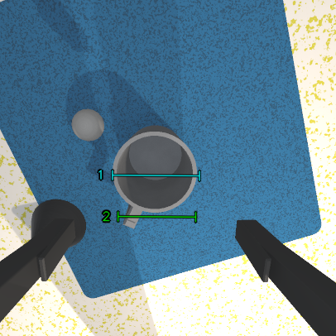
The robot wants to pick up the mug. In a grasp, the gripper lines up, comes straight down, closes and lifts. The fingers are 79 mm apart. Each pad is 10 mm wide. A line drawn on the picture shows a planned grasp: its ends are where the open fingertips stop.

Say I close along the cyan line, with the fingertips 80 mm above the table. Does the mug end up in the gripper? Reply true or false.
true
